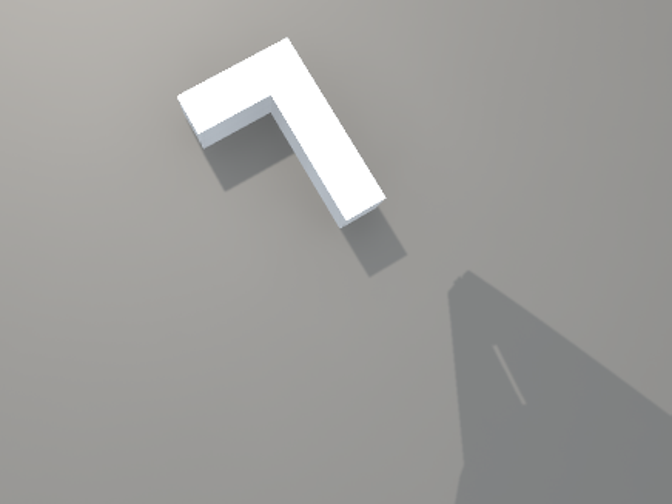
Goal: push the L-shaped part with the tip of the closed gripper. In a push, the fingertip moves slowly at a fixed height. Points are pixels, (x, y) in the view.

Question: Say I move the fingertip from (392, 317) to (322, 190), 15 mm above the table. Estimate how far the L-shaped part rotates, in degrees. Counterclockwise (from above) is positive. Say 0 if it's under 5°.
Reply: 0

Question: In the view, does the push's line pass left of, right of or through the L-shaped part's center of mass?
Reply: Through it

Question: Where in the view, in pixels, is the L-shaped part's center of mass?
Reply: (287, 125)

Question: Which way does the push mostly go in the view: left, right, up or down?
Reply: up
